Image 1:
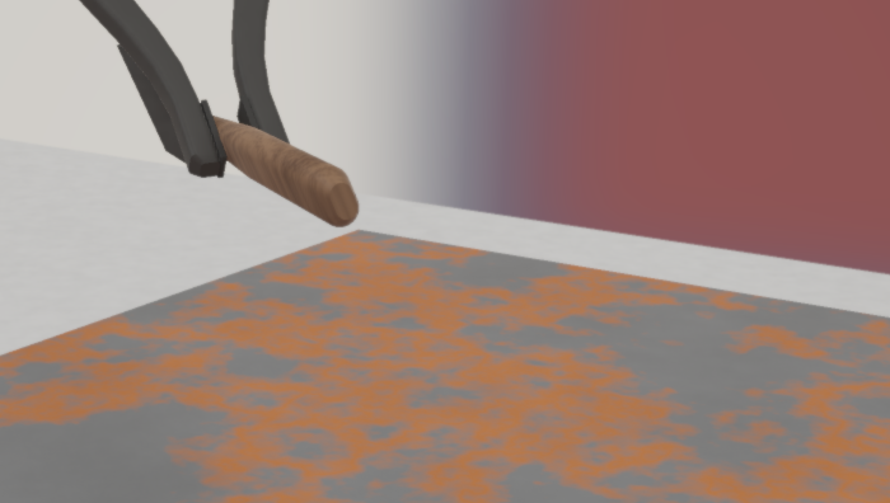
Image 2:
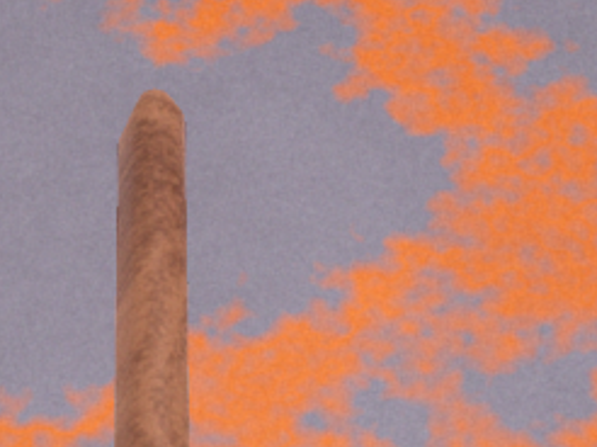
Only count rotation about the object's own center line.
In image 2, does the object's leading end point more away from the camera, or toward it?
Away

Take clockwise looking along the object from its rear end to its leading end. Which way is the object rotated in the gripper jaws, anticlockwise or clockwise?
Clockwise

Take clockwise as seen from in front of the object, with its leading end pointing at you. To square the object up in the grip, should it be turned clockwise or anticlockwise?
Clockwise

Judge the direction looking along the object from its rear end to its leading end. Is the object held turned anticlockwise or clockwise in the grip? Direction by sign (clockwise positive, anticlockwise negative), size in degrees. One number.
20

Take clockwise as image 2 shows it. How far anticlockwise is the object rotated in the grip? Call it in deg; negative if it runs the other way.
-20
